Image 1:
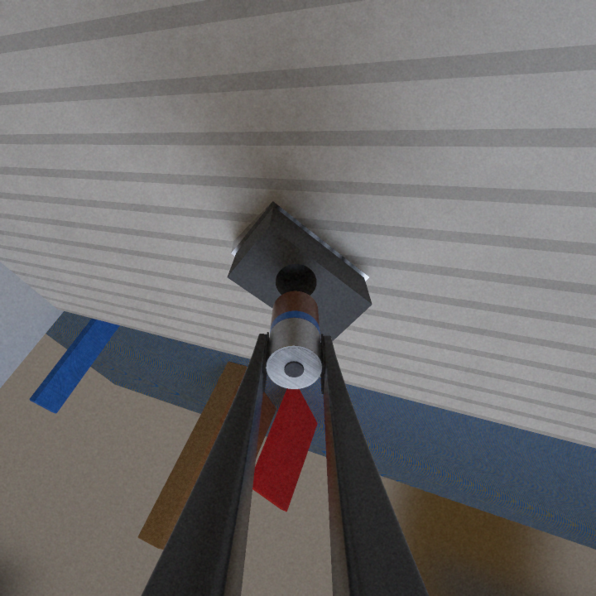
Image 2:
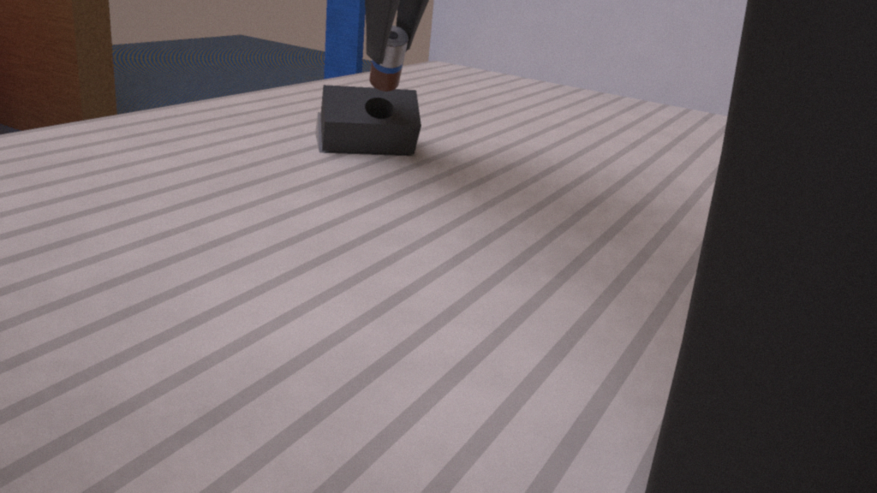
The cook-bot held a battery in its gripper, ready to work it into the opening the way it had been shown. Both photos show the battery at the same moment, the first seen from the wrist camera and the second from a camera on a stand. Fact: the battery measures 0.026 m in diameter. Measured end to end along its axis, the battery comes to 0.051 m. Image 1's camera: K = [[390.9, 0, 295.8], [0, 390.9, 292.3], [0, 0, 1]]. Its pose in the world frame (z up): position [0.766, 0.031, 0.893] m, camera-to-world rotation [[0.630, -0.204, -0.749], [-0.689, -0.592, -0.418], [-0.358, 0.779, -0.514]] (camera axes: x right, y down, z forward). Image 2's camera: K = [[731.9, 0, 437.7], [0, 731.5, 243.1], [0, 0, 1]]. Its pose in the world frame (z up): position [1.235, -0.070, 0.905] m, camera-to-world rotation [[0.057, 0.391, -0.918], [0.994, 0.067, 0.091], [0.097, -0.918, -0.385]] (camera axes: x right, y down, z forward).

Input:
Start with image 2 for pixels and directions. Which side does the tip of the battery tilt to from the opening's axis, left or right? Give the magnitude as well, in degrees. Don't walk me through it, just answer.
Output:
0 deg
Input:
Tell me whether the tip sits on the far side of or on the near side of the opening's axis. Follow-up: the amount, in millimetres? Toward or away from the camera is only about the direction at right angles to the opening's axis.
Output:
0.0 mm
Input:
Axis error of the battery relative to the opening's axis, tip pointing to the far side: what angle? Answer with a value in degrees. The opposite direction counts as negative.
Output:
0
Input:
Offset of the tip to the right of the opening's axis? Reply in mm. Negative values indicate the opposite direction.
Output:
-0.2
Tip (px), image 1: (295, 310)
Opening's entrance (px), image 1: (296, 282)
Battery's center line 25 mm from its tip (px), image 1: (294, 336)
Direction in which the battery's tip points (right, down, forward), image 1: [0.01, -0.49, 0.87]
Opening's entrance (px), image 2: (379, 108)
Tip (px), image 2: (384, 80)
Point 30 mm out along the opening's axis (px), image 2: (383, 83)
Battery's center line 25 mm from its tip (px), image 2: (388, 59)
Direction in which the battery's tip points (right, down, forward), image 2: [-0.19, 0.55, 0.82]
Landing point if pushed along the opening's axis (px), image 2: (379, 108)
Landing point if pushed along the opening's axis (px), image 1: (296, 282)
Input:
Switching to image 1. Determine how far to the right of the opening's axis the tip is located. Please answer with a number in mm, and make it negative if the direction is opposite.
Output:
0.1
